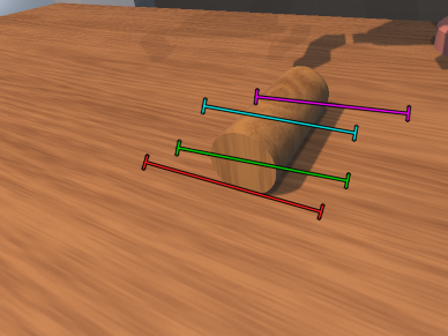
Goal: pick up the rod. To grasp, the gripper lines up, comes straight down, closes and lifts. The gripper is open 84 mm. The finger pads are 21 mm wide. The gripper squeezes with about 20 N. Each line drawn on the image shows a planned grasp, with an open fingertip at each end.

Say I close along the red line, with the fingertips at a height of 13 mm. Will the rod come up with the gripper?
No
